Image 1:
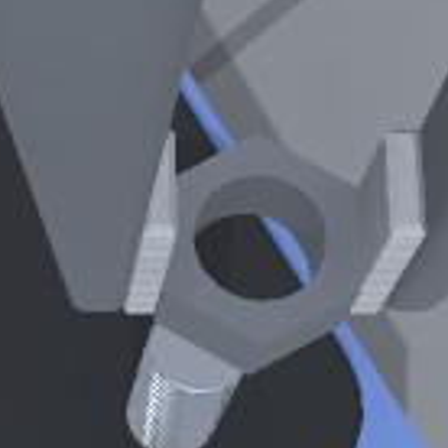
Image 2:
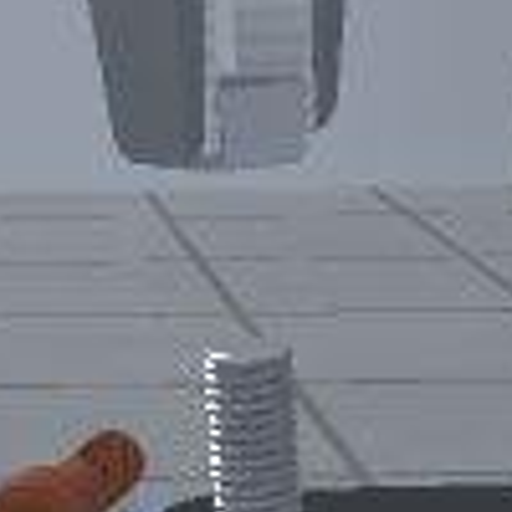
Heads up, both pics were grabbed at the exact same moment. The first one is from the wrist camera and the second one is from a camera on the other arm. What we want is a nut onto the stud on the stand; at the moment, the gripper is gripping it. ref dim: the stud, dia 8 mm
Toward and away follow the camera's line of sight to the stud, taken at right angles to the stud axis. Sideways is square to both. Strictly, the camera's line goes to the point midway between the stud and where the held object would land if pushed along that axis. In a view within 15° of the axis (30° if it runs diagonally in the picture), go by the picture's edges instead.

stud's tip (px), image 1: (200,344)
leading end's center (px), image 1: (246,273)
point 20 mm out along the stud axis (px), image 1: (237,258)
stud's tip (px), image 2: (247,346)
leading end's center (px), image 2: (229,160)
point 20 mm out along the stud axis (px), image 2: (233,122)
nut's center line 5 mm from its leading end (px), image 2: (227,102)
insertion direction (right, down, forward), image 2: [0.09, 0.97, 0.20]
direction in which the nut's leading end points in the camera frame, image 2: [0.08, 0.98, 0.21]
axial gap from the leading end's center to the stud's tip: 16.8 mm
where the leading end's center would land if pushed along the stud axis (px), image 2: (241,348)
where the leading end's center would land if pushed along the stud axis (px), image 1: (214,344)

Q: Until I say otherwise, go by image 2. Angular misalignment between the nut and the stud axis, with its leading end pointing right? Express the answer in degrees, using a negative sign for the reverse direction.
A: -1.1
